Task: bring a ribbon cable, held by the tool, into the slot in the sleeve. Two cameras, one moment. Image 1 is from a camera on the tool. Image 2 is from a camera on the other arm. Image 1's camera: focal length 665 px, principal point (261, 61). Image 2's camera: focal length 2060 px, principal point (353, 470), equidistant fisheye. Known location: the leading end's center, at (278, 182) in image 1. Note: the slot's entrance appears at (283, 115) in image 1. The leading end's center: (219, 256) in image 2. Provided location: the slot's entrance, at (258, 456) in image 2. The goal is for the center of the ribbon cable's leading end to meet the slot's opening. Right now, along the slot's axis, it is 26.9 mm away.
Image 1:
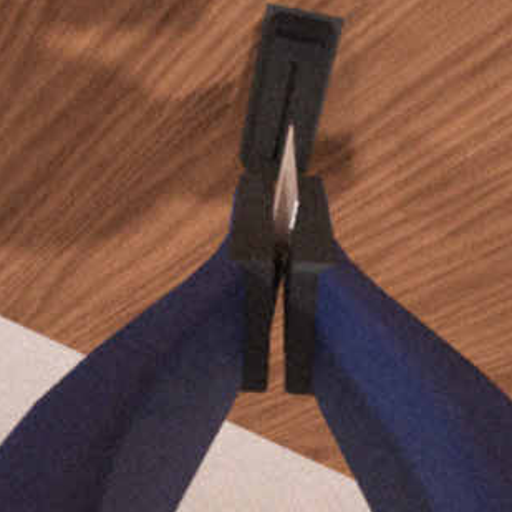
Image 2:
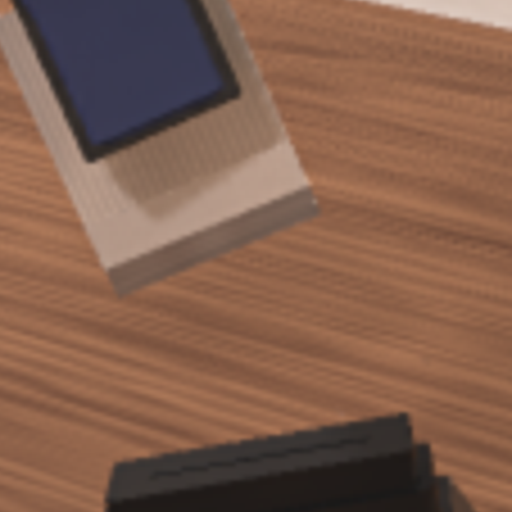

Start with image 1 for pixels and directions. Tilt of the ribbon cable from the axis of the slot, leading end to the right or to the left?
Left
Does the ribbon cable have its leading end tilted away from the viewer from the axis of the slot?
Yes
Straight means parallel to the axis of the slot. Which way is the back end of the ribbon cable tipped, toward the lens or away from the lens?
Toward the lens
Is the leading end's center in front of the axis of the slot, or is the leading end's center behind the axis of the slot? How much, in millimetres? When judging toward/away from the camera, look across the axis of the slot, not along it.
Behind, 0.5 mm
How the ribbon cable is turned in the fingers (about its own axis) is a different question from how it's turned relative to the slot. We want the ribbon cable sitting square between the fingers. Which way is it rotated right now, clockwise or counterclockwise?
Right now it's rotated clockwise, by 8°.
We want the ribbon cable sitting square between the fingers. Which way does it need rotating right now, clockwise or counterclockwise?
It needs rotating counterclockwise, by 8°.
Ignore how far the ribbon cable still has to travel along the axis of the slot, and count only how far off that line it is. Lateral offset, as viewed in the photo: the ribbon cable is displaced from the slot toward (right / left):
Right
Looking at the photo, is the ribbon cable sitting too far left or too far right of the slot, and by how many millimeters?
Too far right, 1.4 mm
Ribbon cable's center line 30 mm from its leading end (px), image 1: (279, 257)
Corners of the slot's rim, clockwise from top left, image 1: (292, 63), (297, 64), (275, 163), (271, 162)
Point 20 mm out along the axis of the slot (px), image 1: (275, 160)
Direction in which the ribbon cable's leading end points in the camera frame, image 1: [0.02, -0.23, 0.97]
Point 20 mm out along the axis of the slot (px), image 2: (226, 312)
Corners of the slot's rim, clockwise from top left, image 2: (151, 473), (366, 436), (366, 439), (151, 476)
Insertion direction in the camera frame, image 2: [0.18, 0.89, 0.41]
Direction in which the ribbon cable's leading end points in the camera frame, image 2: [0.39, 0.86, 0.33]
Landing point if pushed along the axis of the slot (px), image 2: (261, 451)
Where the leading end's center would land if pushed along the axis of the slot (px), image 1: (289, 117)
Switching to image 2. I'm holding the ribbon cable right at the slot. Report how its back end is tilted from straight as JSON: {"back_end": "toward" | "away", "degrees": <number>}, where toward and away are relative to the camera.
{"back_end": "away", "degrees": 5}
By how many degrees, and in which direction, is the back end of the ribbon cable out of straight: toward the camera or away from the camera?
5°, away from the camera
